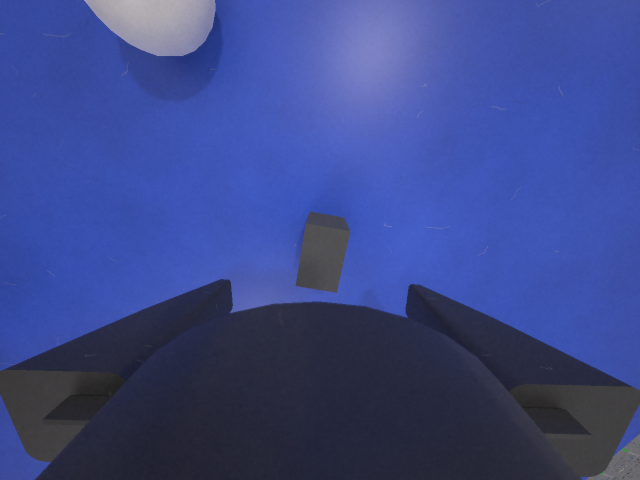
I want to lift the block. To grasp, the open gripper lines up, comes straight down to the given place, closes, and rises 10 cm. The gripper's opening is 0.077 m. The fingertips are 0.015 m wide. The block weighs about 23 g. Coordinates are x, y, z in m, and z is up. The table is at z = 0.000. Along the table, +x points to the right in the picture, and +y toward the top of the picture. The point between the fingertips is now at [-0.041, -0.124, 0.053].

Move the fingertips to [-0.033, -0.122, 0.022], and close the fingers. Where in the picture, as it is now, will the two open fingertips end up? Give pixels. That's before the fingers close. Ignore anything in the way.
[265, 263] and [402, 267]

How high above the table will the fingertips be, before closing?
0.022 m

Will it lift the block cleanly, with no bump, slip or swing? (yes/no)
yes

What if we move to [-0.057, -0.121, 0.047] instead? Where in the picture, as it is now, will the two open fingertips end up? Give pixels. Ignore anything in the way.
[202, 281] and [369, 285]

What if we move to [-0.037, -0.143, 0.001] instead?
[268, 281] and [383, 284]
